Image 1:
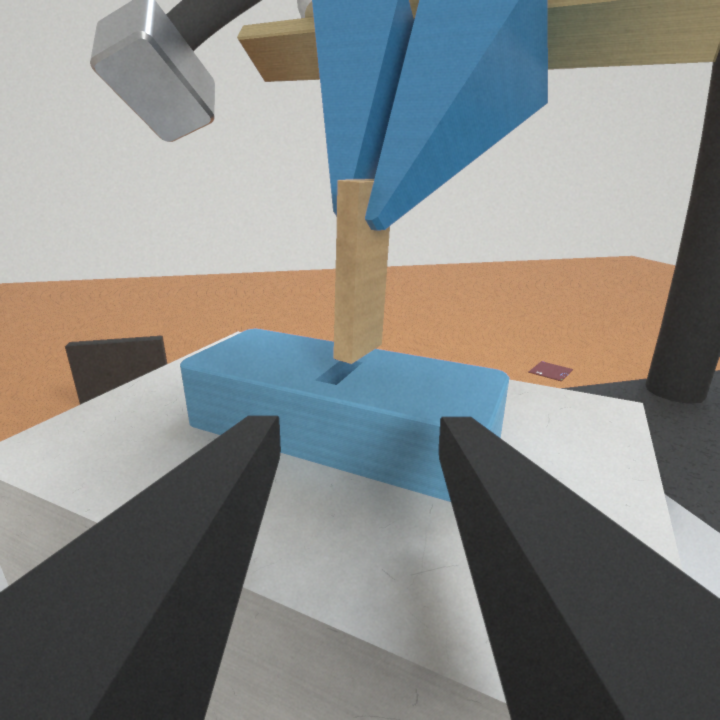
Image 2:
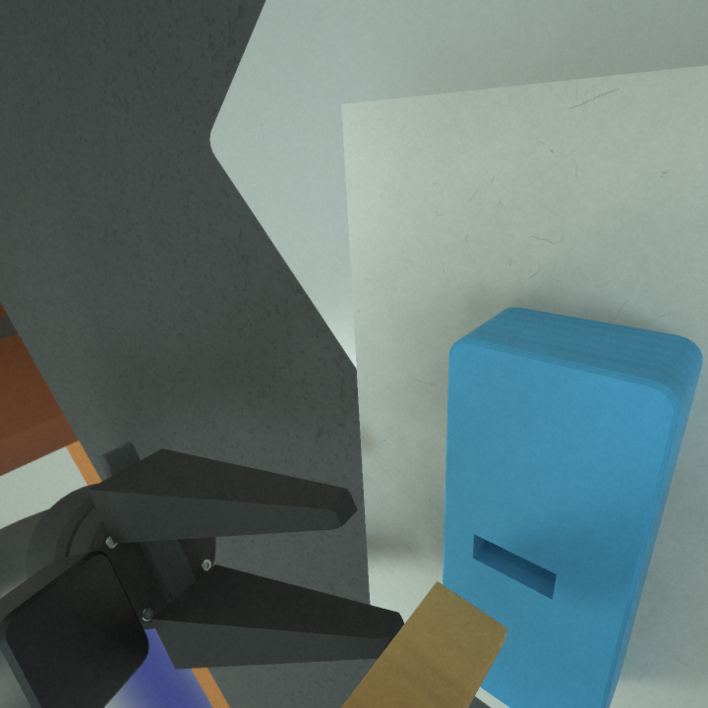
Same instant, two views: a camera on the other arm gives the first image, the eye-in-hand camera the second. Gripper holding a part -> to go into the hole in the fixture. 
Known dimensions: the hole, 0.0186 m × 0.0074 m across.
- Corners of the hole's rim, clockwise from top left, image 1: [314, 380], [342, 358], [363, 362], [336, 385]
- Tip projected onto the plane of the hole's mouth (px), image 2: [489, 582]
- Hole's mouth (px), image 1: [339, 370]
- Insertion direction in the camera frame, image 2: [0.64, -0.35, 0.68]
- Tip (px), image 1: [358, 351]
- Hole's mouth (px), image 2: [511, 565]
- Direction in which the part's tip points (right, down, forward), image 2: [0.64, -0.39, 0.66]
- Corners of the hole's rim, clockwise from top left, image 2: [474, 534], [556, 574], [552, 599], [472, 557]
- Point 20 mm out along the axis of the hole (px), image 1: [339, 308]
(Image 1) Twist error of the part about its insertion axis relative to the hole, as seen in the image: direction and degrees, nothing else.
clockwise 6.1°
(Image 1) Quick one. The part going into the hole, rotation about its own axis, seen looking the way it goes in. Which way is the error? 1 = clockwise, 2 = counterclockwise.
1
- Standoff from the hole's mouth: 9.5 mm
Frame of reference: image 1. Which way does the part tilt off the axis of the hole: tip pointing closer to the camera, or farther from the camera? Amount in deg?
Farther, 1.2°
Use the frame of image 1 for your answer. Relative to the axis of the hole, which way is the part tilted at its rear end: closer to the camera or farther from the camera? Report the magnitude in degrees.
Closer, 1.2°
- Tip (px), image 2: [469, 611]
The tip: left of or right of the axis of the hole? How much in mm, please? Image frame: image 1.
Right, 5.6 mm
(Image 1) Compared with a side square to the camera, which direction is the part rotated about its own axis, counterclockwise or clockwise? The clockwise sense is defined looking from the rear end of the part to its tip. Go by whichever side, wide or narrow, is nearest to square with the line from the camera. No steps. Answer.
Clockwise
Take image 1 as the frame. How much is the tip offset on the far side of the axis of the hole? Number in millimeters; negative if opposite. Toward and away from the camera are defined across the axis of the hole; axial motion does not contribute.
-8.1
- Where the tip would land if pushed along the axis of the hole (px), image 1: [358, 382]
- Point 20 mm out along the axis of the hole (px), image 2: [468, 632]
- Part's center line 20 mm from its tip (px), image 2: [419, 687]
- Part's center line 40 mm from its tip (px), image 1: [365, 204]
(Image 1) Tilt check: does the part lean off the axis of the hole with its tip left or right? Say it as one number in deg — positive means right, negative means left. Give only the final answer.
-2.2
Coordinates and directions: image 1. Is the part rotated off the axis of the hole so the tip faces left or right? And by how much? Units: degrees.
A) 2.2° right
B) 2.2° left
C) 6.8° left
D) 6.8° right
B
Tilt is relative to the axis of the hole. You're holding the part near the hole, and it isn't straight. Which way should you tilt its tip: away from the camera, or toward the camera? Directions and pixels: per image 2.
away
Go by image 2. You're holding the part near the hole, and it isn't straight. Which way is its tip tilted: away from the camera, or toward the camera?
toward
